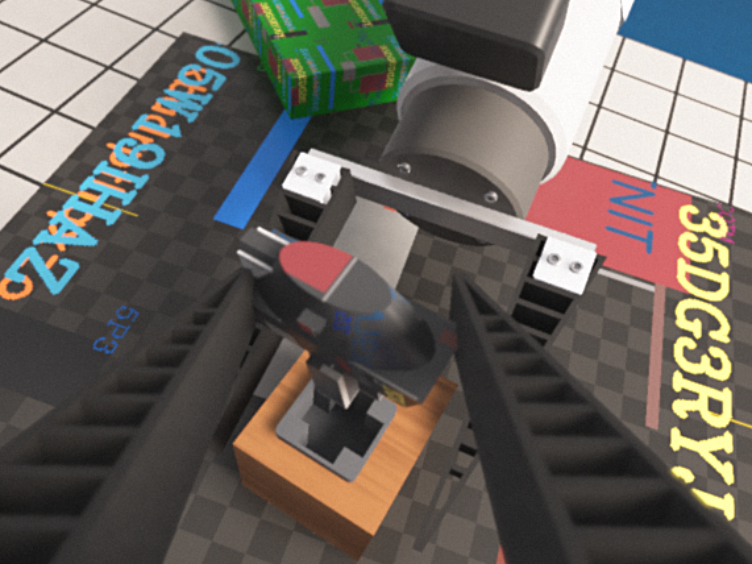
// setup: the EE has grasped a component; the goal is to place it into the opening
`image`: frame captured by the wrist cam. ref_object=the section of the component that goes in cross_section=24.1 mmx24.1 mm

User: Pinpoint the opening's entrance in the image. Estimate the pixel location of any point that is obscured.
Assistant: (337,418)
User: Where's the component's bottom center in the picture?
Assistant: (354,368)
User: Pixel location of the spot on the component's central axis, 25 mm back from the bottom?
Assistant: (346,330)
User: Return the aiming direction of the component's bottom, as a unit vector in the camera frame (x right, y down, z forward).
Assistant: [0.05, 0.48, 0.88]
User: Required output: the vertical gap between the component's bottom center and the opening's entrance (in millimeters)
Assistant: 24 mm
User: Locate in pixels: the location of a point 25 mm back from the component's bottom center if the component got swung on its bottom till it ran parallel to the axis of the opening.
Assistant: (363,326)
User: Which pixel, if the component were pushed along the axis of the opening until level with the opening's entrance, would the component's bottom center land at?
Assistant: (347,400)
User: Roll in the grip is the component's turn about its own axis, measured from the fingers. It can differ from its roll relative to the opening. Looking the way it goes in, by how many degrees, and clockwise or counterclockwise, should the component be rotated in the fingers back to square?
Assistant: It should be rotated 32° counterclockwise back to square.
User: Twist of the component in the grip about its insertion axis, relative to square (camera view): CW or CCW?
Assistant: CW
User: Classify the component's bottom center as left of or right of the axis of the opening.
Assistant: right
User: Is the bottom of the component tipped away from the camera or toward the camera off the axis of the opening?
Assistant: away
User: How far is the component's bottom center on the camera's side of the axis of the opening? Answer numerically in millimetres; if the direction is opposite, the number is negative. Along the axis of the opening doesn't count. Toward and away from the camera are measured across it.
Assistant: -7
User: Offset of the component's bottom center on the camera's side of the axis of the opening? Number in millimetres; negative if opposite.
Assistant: -7
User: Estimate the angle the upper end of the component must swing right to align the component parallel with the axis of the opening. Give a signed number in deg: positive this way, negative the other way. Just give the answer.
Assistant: +10
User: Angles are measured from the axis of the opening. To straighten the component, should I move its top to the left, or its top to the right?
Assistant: Top to the right
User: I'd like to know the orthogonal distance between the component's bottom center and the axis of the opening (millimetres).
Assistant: 7 mm
